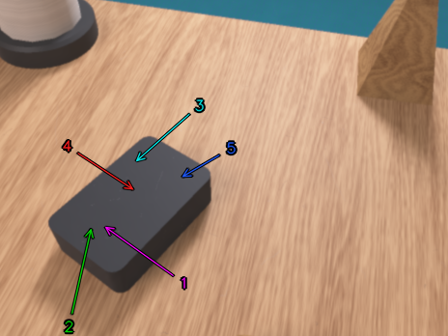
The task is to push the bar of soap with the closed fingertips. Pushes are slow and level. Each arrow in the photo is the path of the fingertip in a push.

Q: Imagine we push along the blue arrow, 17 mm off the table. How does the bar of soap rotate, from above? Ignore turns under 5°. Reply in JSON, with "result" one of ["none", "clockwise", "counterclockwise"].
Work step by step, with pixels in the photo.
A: The push goes from [219, 155] to [183, 176].
In the photo, it goes mostly left.
The center of mass is at [135, 208].
The push's line passes through the center of mass.
Pushing left, through the center of mass, slides it with almost no turn.
Answer: {"result": "none"}
